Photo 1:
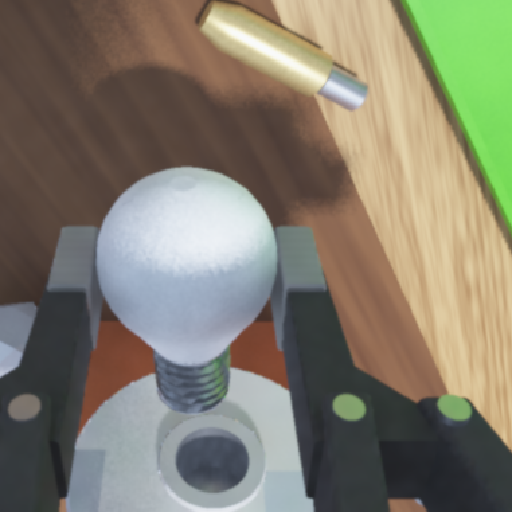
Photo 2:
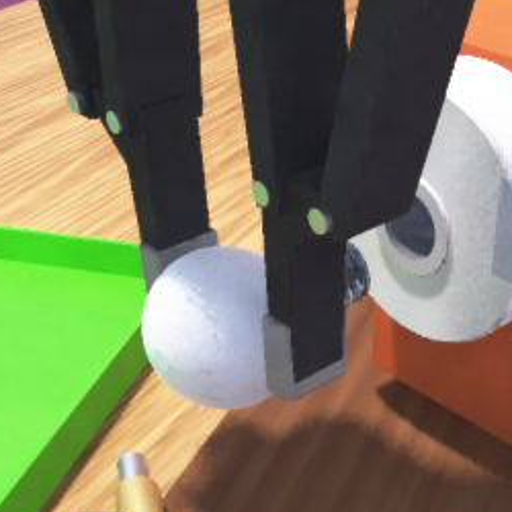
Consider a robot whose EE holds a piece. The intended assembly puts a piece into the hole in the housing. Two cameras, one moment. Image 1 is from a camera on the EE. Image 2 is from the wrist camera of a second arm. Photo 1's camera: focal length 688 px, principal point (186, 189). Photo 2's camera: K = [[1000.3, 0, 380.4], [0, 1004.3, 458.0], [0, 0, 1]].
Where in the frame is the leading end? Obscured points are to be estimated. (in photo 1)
(193, 386)

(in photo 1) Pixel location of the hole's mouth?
(212, 458)

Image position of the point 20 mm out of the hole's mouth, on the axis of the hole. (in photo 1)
(214, 406)

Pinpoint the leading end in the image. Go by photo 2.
(346, 268)

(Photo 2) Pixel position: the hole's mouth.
(408, 226)

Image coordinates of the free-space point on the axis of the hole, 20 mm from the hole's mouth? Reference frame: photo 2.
(352, 251)

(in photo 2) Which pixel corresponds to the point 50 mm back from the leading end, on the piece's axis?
(181, 350)

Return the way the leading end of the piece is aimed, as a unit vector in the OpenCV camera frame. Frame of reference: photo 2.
[0.68, -0.45, 0.58]

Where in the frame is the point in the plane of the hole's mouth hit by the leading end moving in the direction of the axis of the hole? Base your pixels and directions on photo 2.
(422, 234)

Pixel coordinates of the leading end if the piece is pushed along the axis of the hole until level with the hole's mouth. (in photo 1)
(192, 456)

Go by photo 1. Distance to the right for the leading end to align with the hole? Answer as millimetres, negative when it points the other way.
5

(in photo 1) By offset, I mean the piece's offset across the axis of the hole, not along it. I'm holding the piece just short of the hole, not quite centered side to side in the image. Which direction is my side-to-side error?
Leftward.

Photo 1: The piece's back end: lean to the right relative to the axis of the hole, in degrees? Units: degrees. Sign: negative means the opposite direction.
-2

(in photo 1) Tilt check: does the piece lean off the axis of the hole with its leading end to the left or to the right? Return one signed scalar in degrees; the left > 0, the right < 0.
-2

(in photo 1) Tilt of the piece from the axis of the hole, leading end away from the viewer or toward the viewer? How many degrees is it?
0°

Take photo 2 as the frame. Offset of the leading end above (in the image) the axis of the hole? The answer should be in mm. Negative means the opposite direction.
-3

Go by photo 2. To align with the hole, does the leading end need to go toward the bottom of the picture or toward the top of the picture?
Up
